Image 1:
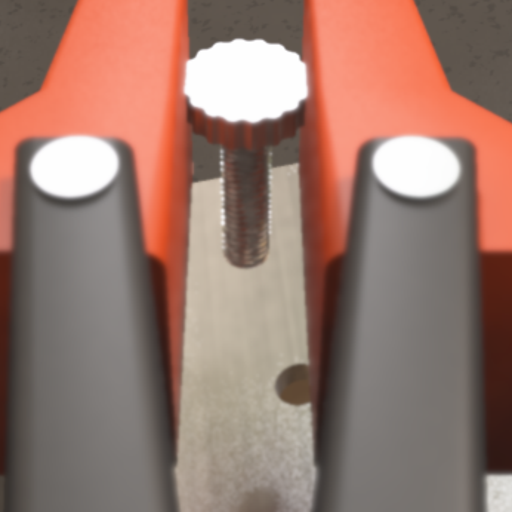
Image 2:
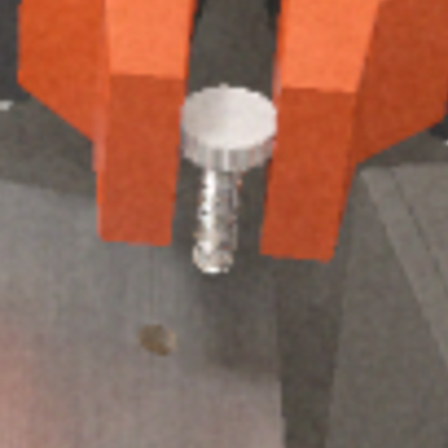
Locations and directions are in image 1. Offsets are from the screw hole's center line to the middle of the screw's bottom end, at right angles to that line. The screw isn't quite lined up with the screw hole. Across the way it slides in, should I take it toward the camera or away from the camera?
toward

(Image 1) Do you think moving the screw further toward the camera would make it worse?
No

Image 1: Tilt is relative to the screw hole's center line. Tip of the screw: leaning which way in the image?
Left

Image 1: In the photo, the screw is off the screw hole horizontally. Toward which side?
The left side

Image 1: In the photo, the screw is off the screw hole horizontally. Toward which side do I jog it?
The right side

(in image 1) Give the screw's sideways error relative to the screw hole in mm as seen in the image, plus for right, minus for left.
-1.8 mm
